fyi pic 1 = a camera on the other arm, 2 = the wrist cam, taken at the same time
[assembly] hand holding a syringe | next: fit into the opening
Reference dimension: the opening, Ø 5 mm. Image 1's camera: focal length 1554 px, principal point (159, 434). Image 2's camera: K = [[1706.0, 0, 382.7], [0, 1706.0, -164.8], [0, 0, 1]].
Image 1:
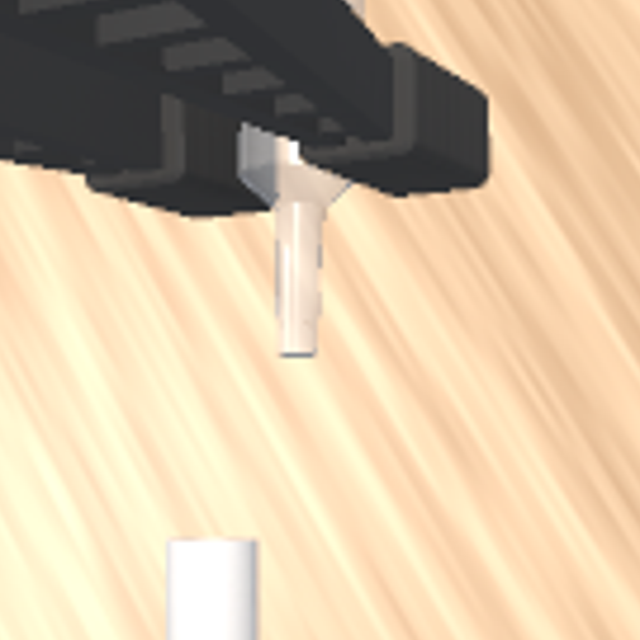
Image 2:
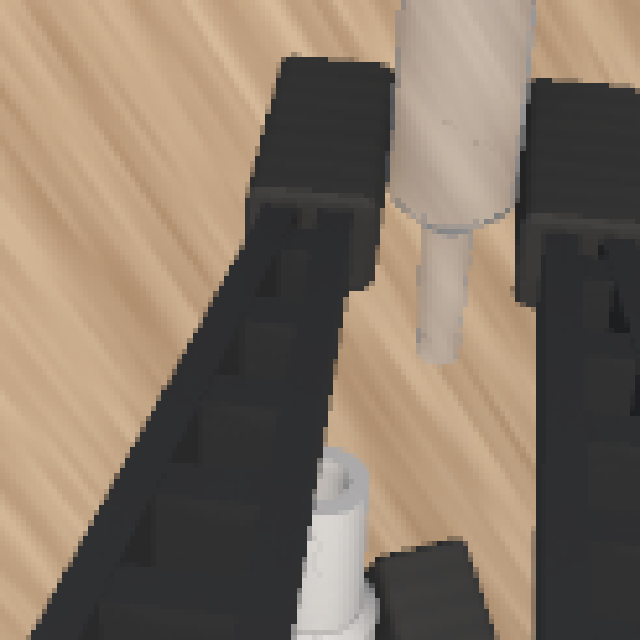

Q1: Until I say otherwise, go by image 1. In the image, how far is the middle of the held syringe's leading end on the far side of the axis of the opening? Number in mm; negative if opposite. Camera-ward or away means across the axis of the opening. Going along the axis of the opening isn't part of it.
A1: -5.2
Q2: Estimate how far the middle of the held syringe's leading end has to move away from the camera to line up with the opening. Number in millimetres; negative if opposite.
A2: 5.2
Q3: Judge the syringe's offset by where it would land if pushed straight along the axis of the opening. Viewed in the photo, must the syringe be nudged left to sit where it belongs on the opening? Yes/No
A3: Yes
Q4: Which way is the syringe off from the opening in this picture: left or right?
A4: right
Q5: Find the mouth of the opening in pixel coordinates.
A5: (211, 539)
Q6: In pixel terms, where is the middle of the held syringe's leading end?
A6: (296, 354)
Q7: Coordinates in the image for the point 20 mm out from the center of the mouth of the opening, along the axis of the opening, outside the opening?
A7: (210, 330)
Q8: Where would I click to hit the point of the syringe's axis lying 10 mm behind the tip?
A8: (298, 247)
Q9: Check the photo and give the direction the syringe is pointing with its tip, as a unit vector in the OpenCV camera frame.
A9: [-0.02, 1.00, -0.08]
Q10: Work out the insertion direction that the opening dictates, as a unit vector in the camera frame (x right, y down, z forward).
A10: [0.00, 1.00, -0.04]
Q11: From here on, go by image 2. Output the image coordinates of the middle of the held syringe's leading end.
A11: (437, 352)
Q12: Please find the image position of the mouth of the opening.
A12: (323, 480)
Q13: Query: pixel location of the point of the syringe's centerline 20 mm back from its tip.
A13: (454, 156)
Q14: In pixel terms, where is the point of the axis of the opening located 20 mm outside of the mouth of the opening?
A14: (333, 307)
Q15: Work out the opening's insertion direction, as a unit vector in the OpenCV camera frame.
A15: [-0.06, 0.91, 0.40]
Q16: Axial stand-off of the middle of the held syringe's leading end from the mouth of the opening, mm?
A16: 17.1 mm
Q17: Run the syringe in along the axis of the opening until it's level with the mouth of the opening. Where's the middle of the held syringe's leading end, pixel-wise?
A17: (424, 499)
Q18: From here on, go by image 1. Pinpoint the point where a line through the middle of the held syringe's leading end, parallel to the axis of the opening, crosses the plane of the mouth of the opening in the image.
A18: (298, 540)
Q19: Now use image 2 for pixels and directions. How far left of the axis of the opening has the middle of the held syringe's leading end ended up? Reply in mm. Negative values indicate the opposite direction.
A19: -9.4
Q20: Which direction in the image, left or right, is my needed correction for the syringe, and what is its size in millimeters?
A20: Left, 9.4 mm
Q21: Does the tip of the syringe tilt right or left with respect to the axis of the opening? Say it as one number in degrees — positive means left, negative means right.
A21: 0
